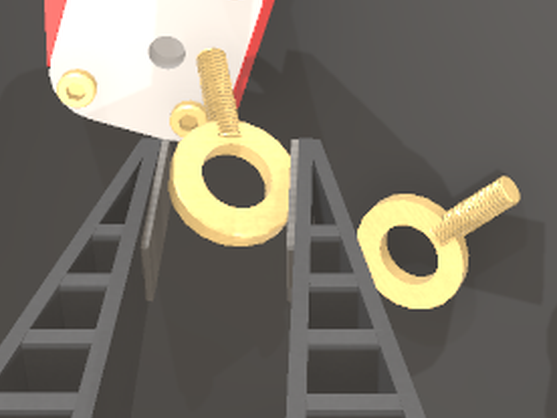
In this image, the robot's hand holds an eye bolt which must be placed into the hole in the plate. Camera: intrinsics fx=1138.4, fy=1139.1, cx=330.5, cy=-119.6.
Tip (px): (210, 56)
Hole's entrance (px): (166, 52)
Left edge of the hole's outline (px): (148, 48)
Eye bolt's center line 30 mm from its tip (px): (242, 222)
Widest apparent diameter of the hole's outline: 37 px
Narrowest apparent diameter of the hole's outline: 33 px
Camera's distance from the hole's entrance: 19.2 cm
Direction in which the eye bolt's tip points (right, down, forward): [-0.22, -0.71, 0.67]
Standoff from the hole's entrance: 1.3 mm
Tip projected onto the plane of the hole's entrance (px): (211, 52)
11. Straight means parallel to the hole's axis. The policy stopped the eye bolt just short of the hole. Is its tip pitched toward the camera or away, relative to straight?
Its tip is pitched toward the camera.
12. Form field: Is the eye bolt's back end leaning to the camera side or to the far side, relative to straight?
The back end leans 23° to the far side.
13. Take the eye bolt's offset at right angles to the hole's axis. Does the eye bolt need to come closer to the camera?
No.
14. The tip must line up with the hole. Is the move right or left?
Left
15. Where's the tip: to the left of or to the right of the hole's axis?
Right
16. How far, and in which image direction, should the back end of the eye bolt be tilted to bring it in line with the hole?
19° to the left
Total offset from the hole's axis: 7.4 mm
